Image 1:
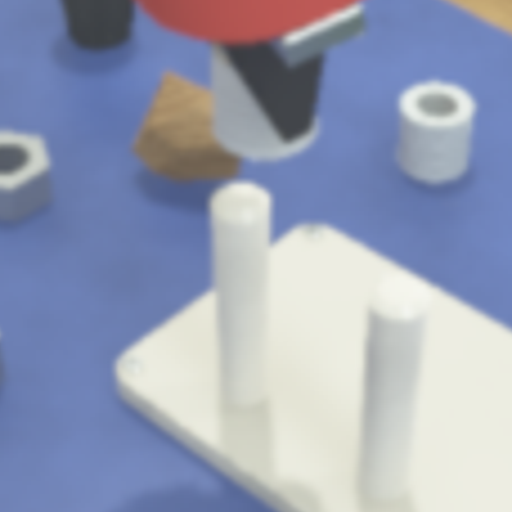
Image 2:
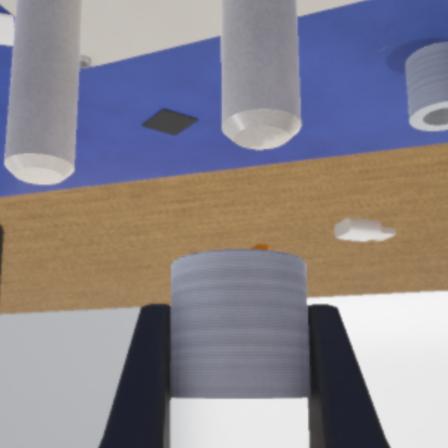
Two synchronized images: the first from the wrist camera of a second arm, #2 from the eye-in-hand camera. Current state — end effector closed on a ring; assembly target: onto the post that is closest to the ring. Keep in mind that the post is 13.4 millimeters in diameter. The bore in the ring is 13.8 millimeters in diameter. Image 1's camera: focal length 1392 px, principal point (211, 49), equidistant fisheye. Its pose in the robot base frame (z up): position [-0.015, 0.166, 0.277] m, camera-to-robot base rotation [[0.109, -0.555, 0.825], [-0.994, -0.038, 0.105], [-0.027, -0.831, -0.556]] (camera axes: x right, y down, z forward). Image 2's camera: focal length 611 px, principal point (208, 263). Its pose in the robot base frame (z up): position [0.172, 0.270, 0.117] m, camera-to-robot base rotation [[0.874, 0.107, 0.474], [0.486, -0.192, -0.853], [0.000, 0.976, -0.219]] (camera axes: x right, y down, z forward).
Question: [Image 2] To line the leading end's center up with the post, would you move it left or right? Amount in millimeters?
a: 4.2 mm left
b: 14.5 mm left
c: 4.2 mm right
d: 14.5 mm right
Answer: c
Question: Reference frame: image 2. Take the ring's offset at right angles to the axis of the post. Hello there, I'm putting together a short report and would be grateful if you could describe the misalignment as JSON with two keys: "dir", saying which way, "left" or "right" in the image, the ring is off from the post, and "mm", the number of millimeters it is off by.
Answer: {"dir": "left", "mm": 4.2}
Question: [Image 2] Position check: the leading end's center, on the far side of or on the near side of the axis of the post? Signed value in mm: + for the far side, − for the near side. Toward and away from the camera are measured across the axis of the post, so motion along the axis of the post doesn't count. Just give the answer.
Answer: +4.1
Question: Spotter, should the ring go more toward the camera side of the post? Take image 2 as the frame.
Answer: Yes
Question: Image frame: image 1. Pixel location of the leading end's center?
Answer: (265, 127)
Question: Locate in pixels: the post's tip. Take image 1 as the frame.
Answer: (240, 196)
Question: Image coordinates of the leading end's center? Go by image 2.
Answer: (238, 264)
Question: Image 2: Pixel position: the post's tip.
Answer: (261, 138)
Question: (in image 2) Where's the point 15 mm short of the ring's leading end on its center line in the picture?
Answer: (239, 354)
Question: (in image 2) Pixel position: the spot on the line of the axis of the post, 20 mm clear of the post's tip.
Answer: (263, 253)
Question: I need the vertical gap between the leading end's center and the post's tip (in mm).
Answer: 20.9
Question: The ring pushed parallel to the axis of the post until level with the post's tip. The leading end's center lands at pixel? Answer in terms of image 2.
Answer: (237, 148)
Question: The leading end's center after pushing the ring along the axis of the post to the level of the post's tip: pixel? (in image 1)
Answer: (265, 201)
